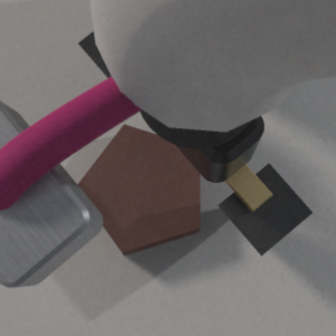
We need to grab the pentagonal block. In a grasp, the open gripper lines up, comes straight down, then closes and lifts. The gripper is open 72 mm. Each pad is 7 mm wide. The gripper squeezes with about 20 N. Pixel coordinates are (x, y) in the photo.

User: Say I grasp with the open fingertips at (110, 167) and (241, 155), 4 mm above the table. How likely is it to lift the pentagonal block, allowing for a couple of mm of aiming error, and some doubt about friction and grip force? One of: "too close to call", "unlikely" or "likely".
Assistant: unlikely
